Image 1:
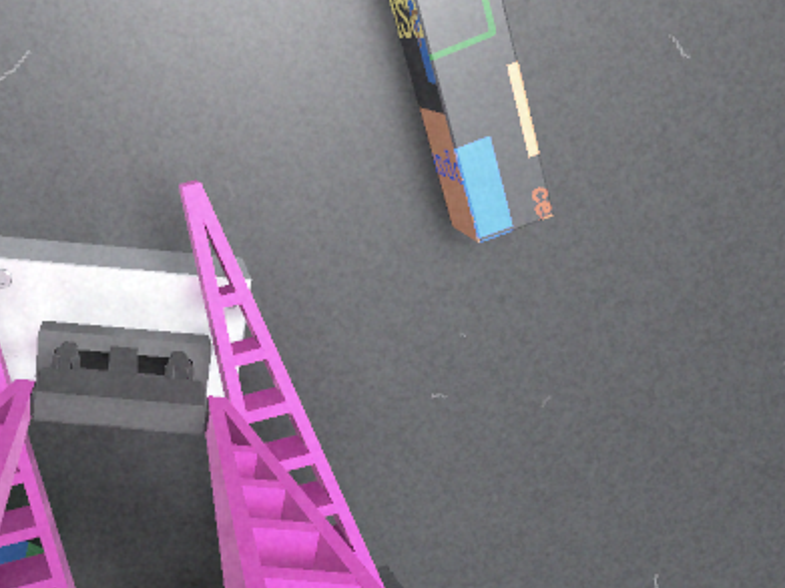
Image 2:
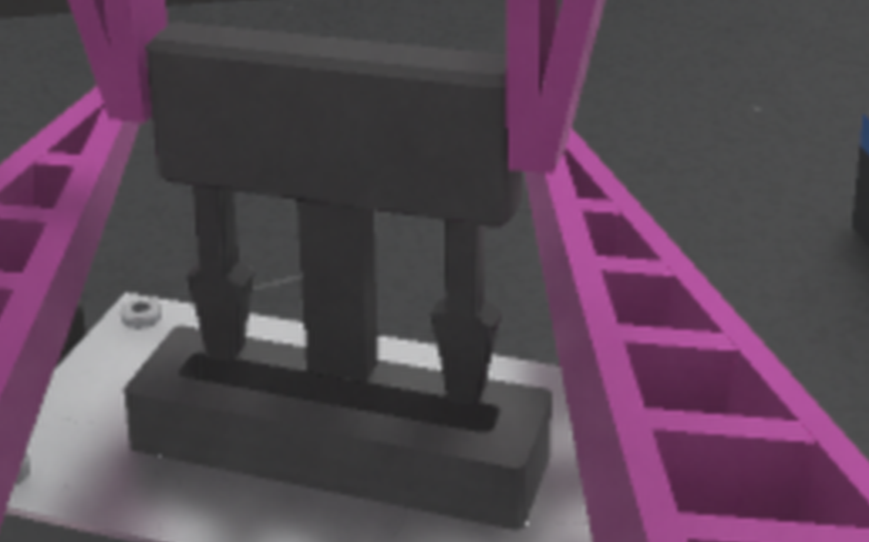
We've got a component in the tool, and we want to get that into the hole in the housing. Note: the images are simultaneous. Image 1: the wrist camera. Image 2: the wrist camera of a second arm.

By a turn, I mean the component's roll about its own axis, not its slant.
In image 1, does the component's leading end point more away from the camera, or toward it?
away
